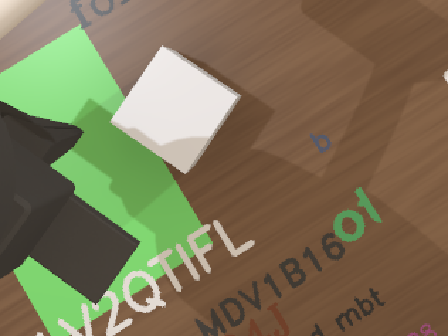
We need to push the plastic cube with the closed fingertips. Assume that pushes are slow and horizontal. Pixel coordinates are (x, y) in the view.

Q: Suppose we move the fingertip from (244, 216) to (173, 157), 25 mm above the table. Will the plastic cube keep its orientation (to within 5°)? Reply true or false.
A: false
